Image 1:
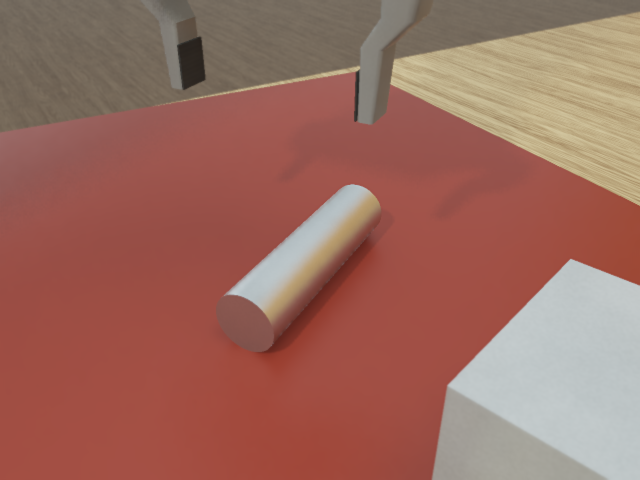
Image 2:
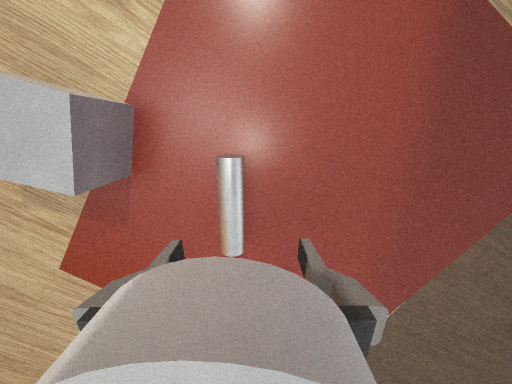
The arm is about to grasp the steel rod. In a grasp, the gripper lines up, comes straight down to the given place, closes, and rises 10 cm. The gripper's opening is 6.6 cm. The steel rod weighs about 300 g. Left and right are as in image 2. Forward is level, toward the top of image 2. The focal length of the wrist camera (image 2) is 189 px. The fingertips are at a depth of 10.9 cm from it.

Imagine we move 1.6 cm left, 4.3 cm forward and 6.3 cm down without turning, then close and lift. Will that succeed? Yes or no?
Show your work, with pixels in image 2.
Open fingertips: (186, 157) and (266, 156)
Their height above the table: 1.1 cm
Way in: clear.
The fingers overlap it by 1.3 cm from their tips.
Width at the pads: 2.2 cm
Once gripped, the pads press on it head-on.
Weight: about 300 g
Center of mass: (231, 206), 4.2 cm horizontally from the middle of where it's gripped
The pads can hold that.
Answer: Yes

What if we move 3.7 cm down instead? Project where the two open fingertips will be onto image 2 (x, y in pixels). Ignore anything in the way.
(201, 219) and (288, 218)

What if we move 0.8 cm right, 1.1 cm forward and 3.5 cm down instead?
(209, 208) and (300, 207)
